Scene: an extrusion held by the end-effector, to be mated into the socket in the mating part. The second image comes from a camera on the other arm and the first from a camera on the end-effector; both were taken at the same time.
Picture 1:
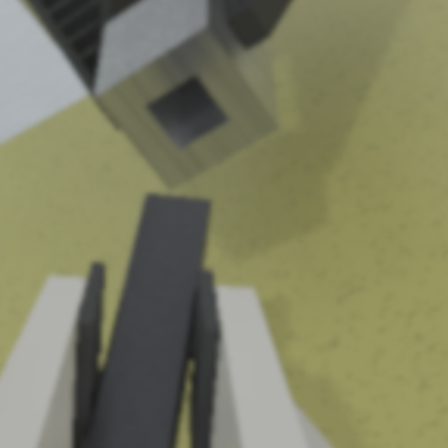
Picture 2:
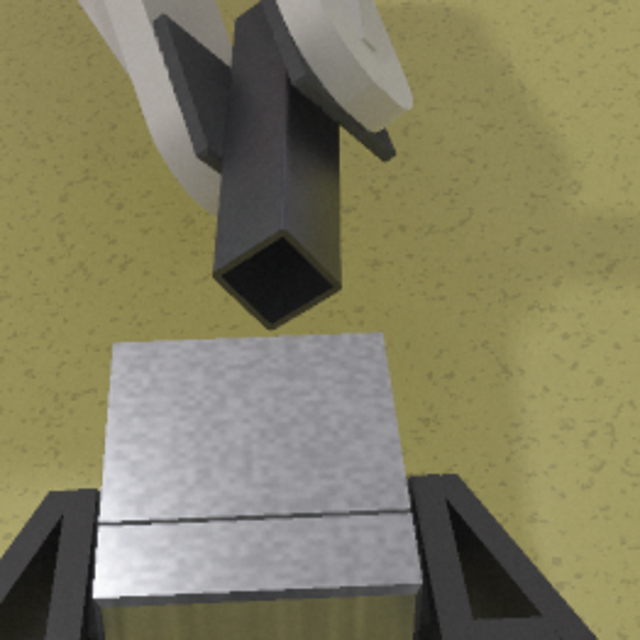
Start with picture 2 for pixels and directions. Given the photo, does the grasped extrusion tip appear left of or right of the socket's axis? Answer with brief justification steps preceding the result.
Tip at x=277, y=281, socket at x=252, y=438
Gap along the axis ≈ 27.1 mm
Pushed straight in, it lands at x=289, y=456
Its miss has a component of 35.7 px right
Scale that way ≈ 11.28 px/mm
Offset = 35.7 / 11.28 = 3.2 mm
Answer: right

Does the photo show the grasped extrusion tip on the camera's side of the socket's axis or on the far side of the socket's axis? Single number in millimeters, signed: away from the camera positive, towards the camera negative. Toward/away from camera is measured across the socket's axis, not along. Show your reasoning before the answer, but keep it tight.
Picture 2: tip at x=277, y=281, socket at x=252, y=438
Picture 1: tip at x=176, y=224, socket at x=187, y=113
Let g be the gap along the axis, d the offset away from picture 2's camera, and s the offset to the right in picture 2
s ≈ 3.2 mm
In picture 2 it looks 16.2 mm out along the axis: 0.66 g - 0.75 d + 0.01 s = 16.2
In picture 1 it looks 16.4 mm out along the axis: 0.48 g + 0.73 d + 0.49 s = 16.4
Solving: g = 27.2 mm, d = 2.4 mm
Answer: 2.4

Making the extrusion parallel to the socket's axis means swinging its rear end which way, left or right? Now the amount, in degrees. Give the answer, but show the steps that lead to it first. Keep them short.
Tip at x=277, y=281
30 mm back along its center line: x=283, y=121
If it were straight, that would be at x=267, y=136
The difference has a component of 16.6 px right
At about 8.39 px/mm, that's 16.6 / 8.39 = 2.0 mm
Its rear end leans asin(2.0 / 30) = 4° that way, so its tip points left
Answer: 4° left

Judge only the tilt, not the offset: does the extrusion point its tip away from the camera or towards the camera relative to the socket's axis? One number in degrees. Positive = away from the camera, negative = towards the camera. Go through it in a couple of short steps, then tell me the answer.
Tip at x=277, y=281
30 mm back along its center line: x=283, y=121
If it were straight, that would be at x=267, y=136
The difference has a component of 14.8 px towards the camera
At about 7.46 px/mm, that's 14.8 / 7.46 = 2.0 mm
Its rear end leans asin(2.0 / 30) = 4° that way, so its tip points away from the camera
Answer: 4

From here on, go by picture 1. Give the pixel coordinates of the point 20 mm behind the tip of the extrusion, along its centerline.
x=160, y=306

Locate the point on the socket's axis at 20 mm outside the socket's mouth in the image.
x=186, y=177

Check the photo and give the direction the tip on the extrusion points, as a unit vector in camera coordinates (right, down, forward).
[0.14, -0.61, 0.78]

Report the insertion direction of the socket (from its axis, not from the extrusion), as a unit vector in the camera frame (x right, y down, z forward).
[0.05, -0.63, 0.78]

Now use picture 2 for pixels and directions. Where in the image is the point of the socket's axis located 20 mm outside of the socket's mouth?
x=247, y=304

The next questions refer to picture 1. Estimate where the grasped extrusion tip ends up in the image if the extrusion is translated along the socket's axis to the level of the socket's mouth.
x=179, y=132
